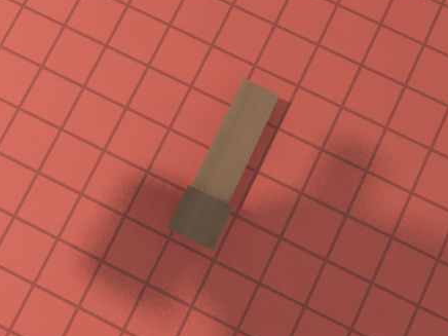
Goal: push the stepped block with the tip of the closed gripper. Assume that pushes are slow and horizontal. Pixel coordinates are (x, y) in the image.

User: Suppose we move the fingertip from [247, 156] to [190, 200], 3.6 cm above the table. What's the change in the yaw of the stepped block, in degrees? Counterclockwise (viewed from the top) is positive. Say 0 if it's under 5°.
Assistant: 0
